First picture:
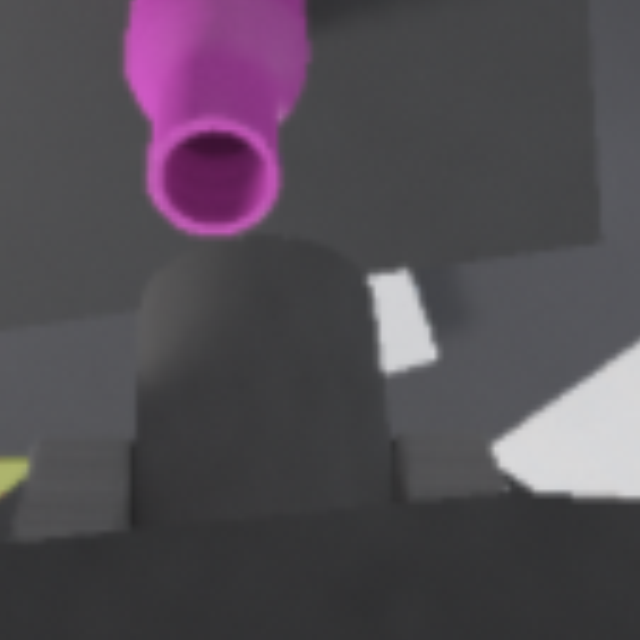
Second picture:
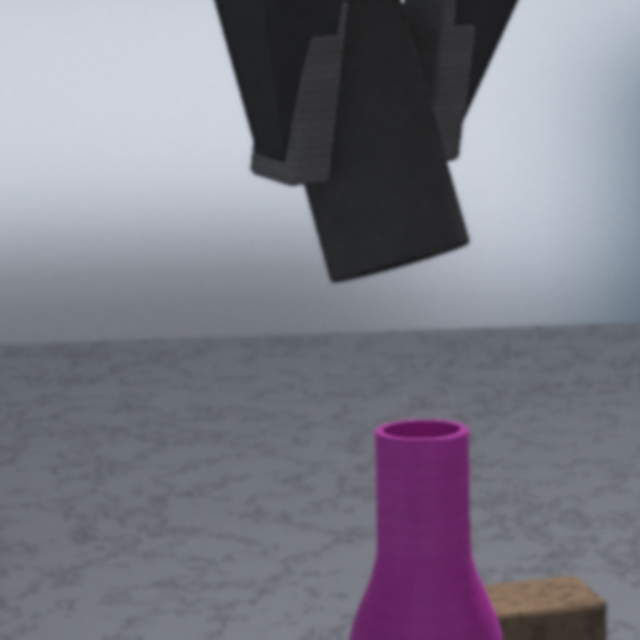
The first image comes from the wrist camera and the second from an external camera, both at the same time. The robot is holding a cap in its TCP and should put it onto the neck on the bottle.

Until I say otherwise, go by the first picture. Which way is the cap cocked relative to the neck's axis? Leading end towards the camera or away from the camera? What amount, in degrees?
towards, 18.8°

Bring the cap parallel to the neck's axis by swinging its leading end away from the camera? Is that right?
yes

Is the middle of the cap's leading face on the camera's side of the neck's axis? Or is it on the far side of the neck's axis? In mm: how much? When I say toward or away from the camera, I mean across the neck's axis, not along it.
camera's side, 0.2 mm

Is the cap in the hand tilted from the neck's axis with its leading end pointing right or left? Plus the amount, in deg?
left, 0.7°

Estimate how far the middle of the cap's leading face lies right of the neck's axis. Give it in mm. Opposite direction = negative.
3.5

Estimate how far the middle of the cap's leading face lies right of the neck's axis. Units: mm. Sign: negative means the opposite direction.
3.5
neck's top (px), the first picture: (214,178)
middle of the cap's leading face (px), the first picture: (258,309)
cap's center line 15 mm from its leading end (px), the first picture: (264,491)
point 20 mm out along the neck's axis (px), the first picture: (211,306)
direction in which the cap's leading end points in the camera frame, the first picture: [-0.04, -0.70, 0.71]
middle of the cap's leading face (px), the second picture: (401,263)
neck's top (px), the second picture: (421,429)
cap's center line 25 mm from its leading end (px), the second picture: (345,64)
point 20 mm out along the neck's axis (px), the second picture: (418,266)
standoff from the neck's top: 20.8 mm
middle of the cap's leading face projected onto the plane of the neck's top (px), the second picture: (404,435)
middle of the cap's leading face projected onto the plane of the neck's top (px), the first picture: (254,176)

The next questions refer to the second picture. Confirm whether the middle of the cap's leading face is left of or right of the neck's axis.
left

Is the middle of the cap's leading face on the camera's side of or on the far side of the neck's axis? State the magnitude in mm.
camera's side, 2.8 mm

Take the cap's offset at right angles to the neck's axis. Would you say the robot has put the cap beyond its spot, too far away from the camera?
No
